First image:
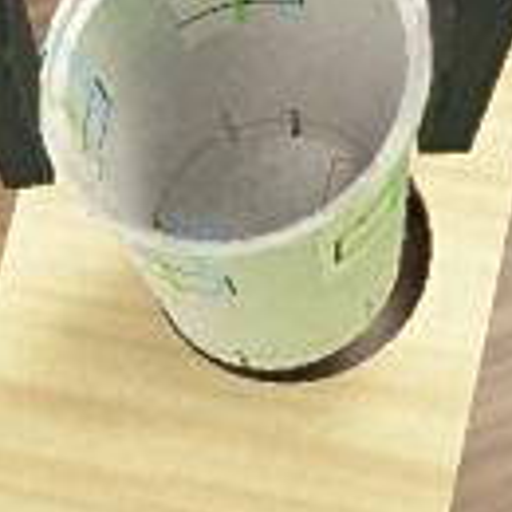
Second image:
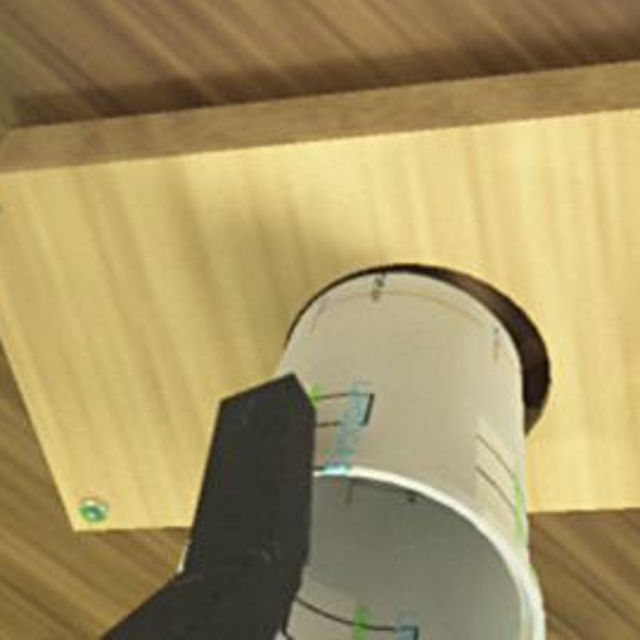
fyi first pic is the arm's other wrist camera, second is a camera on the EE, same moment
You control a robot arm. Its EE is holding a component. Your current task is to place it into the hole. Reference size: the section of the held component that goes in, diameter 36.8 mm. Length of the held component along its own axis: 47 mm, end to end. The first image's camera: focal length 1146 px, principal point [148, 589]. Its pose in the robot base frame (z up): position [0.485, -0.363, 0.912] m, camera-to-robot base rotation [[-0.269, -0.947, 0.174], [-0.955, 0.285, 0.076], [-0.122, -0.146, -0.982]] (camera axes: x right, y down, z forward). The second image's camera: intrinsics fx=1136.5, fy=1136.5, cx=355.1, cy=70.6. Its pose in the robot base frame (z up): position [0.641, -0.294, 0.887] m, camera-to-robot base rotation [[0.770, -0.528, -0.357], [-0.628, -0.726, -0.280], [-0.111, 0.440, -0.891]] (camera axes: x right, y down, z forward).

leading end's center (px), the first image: [275, 250]
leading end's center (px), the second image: [402, 375]
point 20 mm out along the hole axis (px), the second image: [407, 468]
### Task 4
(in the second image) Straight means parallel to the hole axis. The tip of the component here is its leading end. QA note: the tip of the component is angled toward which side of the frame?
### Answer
Right
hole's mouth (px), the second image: [415, 373]
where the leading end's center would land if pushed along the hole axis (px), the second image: [403, 366]
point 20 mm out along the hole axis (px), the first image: [289, 182]
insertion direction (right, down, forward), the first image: [0.12, 0.15, 0.98]
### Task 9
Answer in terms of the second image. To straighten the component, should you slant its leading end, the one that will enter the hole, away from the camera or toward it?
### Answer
toward
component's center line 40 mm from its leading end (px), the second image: [365, 570]
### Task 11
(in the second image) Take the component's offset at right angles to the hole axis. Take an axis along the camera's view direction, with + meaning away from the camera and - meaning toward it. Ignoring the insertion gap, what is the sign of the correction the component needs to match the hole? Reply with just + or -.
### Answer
+
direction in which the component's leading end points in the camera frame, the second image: [0.15, -0.36, 0.92]
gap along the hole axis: 2 mm
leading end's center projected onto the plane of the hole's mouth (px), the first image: [276, 256]
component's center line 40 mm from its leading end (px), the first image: [237, 102]
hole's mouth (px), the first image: [289, 248]
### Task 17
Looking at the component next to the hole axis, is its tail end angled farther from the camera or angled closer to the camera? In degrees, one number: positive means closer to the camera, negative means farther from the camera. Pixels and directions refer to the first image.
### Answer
0
